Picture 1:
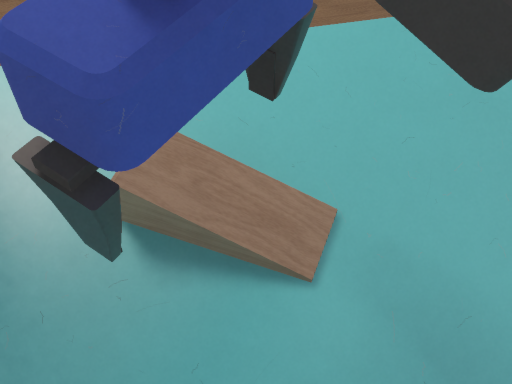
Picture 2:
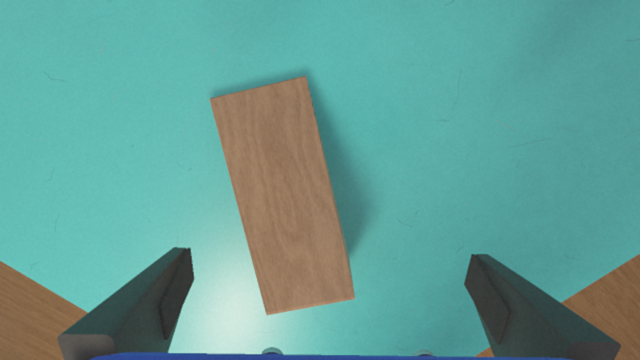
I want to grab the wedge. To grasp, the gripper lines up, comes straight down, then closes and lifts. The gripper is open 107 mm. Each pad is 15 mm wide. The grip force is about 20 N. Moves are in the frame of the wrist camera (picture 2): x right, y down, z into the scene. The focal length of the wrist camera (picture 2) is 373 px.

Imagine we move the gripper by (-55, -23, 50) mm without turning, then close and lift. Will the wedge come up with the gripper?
No.

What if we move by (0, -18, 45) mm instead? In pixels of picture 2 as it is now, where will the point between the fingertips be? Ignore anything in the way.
(328, 210)

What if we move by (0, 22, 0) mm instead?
(331, 321)

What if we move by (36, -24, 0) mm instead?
(423, 205)

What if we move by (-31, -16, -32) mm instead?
(234, 236)
